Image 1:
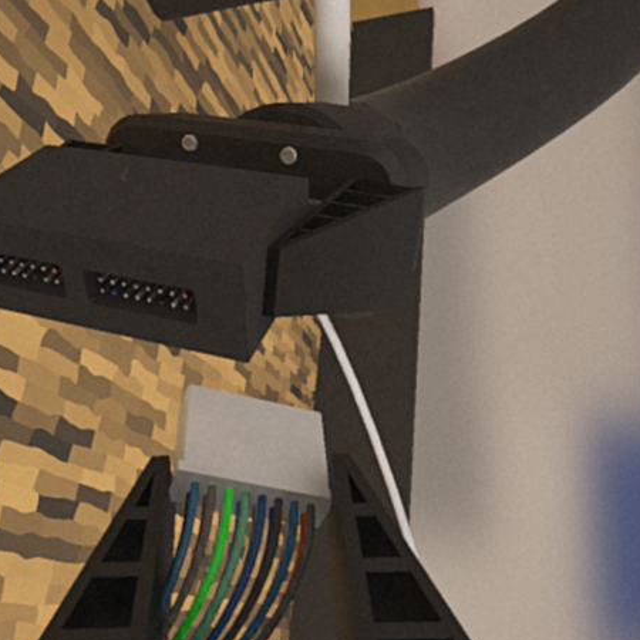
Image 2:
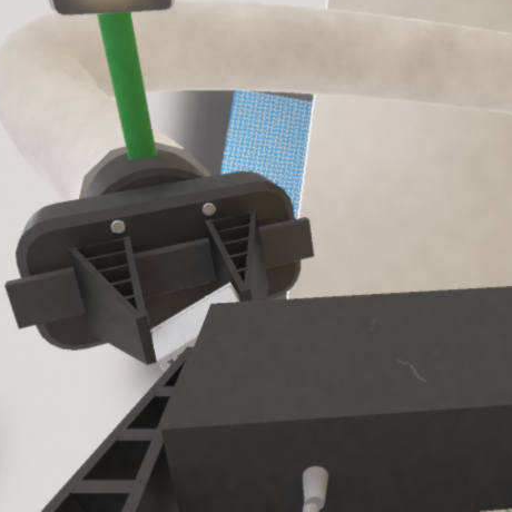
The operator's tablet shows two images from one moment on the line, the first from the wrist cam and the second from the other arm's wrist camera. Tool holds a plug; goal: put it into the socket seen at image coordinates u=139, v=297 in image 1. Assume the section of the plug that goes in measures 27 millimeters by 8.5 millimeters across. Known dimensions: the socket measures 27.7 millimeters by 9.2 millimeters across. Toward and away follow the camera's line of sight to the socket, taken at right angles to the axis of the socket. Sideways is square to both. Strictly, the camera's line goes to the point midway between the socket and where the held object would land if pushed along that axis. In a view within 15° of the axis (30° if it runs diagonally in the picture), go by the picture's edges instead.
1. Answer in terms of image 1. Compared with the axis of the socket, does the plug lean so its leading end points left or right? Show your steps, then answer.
Leading end at [250, 411]
20 mm back along its center line: [251, 498]
If it were straight, that would be at [208, 486]
The difference has a component of 41.2 px right
At about 5.71 px/mm, that's 41.2 / 5.71 = 7.2 mm
Its back end leans asin(7.2 / 20) = 21° that way, so its leading end points left
So: left
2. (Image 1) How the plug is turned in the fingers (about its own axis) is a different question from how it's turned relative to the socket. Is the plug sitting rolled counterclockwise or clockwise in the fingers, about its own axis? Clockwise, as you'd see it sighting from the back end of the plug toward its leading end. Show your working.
Across its leading end, its midline runs from [183, 397] to [314, 425]
Square in the fingers, that would run from [181, 412] to [318, 410]
So it's rolled about 19° clockwise
So: clockwise
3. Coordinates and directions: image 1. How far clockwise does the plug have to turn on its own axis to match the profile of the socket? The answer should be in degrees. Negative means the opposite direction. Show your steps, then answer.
Across its leading end, its midline runs from [183, 397] to [314, 425]
Matched to the socket, that would run from [181, 414] to [319, 408]
So it's rolled about 21° clockwise
So: -21
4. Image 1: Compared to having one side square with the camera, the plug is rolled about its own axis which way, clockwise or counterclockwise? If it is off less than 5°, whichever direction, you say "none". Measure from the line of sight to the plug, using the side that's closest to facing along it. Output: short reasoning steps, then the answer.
Across its leading end, its midline runs from [183, 397] to [314, 425]
Square to the camera, that would run from [181, 412] to [318, 410]
So it's rolled about 19° clockwise
So: clockwise
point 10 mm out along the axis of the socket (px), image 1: [116, 322]
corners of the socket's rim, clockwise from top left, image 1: [81, 269], [194, 290], [197, 325], [88, 303]
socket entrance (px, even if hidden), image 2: [319, 342]
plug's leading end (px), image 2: [208, 345]
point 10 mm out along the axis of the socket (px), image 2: [320, 321]
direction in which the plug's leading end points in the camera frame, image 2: [0.44, 0.25, -0.87]
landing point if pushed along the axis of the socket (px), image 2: [194, 382]
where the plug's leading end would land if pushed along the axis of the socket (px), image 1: [278, 360]
